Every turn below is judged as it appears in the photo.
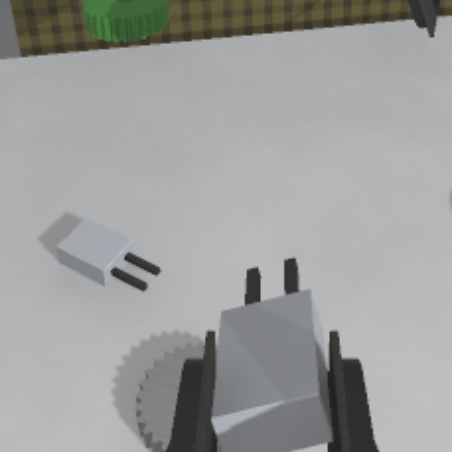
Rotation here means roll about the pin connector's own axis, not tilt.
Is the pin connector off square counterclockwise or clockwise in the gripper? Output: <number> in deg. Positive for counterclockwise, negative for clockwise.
16
